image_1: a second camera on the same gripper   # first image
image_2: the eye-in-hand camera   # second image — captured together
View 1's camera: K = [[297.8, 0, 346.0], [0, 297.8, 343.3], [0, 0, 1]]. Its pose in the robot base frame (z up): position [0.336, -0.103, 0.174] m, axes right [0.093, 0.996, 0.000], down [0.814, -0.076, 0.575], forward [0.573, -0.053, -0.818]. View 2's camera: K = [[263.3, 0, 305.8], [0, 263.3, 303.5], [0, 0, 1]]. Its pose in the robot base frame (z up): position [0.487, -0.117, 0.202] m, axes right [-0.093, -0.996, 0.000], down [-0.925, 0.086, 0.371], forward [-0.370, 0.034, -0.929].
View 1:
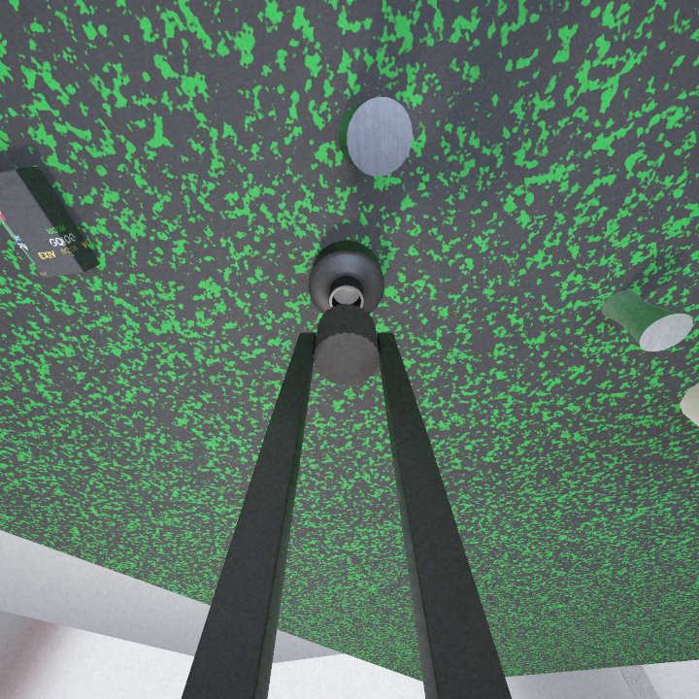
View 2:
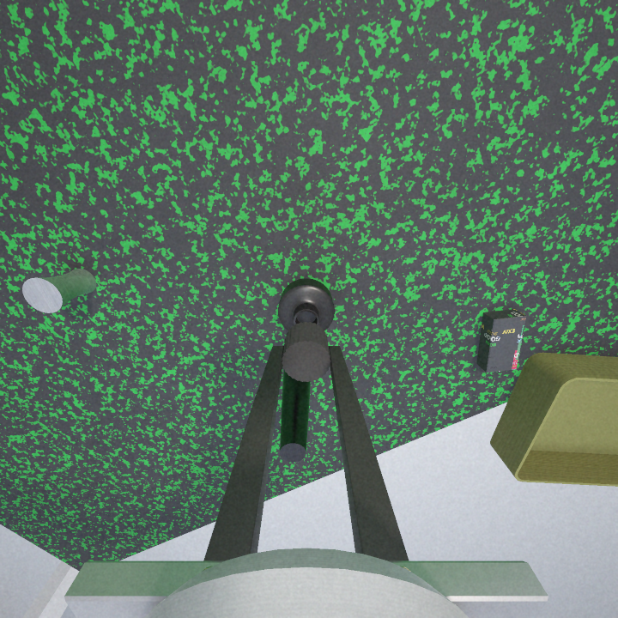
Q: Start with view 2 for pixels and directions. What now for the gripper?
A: It's lined up and straight, so slide it straight on.
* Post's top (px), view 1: (346, 301)
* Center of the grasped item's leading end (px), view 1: (346, 329)
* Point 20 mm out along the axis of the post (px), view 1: (346, 321)
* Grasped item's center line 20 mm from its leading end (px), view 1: (346, 356)
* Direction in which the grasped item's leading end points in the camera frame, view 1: [0.00, -0.58, 0.82]
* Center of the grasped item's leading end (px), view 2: (306, 340)
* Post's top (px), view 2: (306, 321)
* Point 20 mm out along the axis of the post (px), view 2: (306, 335)
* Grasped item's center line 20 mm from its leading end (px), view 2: (306, 359)
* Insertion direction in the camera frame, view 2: [0.00, -0.37, 0.93]
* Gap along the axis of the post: 27 mm
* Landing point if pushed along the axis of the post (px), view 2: (306, 321)
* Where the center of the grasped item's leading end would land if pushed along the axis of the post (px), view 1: (346, 301)
